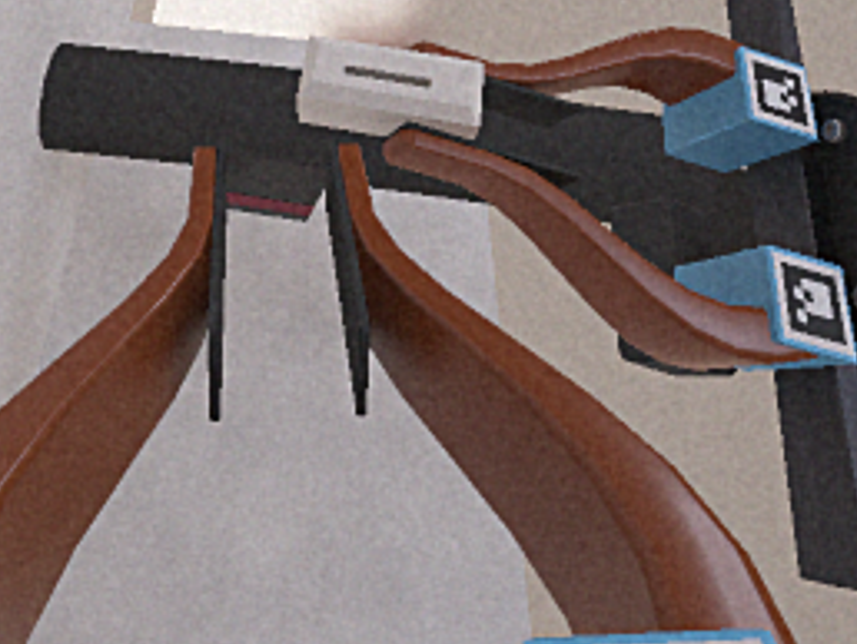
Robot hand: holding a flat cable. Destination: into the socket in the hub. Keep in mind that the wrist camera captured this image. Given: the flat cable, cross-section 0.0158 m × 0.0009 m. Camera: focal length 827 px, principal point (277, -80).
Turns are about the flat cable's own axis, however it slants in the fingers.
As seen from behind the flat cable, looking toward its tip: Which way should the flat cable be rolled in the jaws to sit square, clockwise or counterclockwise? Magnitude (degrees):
counterclockwise, 9°
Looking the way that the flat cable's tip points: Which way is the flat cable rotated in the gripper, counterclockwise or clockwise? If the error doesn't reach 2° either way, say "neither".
clockwise
